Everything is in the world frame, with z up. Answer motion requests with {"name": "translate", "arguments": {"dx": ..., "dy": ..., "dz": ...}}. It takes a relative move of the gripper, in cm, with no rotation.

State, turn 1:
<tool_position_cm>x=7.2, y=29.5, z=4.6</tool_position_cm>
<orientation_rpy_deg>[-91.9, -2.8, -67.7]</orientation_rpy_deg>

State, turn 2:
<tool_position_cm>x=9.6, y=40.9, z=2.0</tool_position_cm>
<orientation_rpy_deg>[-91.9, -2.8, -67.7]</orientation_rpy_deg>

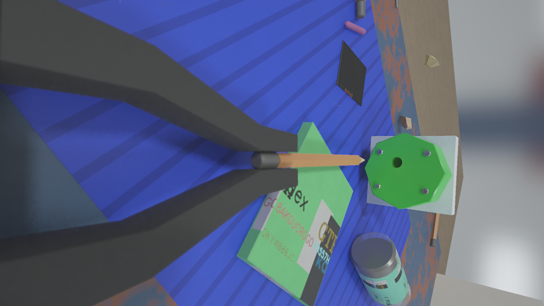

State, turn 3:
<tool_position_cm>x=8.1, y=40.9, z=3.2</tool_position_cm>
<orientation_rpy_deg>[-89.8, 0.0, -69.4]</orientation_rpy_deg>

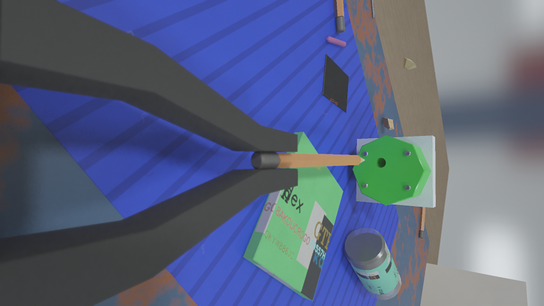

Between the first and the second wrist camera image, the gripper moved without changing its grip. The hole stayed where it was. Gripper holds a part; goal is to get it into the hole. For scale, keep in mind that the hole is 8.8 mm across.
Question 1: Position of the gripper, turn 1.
x=7.2, y=29.5, z=4.6
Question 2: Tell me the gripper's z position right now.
3.2 cm
